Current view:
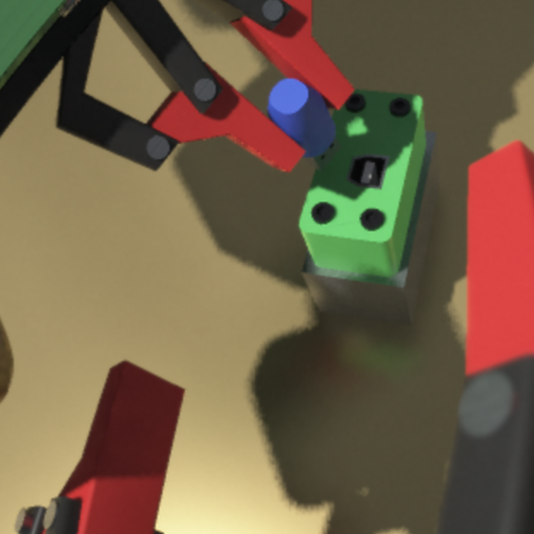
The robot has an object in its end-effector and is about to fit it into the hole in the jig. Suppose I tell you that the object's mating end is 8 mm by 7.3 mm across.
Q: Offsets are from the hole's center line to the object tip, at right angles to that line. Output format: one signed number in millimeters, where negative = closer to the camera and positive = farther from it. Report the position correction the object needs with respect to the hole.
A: -5.6
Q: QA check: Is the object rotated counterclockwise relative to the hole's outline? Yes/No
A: No
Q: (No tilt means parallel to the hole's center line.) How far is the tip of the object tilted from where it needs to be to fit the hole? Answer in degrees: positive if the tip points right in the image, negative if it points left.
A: +4.9°
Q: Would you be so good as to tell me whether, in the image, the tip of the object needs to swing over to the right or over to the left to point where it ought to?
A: It needs to swing 4.9° over to the left.
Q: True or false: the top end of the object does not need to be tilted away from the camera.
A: False
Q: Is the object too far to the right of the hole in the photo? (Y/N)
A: N
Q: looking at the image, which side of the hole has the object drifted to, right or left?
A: left
